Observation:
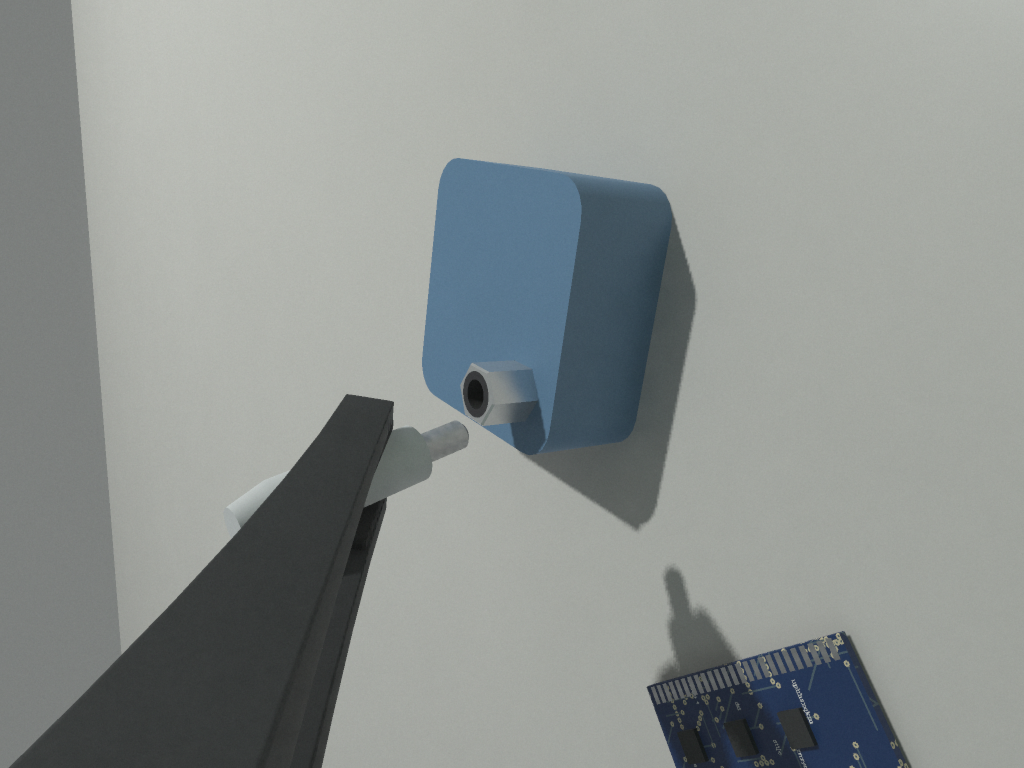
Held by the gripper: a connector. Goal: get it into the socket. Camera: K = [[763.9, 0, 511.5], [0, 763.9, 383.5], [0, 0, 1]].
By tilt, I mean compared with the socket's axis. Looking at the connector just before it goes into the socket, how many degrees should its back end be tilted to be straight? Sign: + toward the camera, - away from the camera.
-4°
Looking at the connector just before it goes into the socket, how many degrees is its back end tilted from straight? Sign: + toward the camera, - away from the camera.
+4°
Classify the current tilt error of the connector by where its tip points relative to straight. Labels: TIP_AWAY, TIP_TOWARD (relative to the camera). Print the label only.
TIP_AWAY
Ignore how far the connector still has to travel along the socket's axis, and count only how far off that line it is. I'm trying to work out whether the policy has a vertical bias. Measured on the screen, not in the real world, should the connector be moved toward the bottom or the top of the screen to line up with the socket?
Top
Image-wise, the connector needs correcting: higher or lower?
Higher
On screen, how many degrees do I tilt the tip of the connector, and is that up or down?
13°, down
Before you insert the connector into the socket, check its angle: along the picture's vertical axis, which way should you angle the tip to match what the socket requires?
Down
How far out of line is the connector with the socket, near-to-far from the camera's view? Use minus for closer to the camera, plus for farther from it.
-8 mm
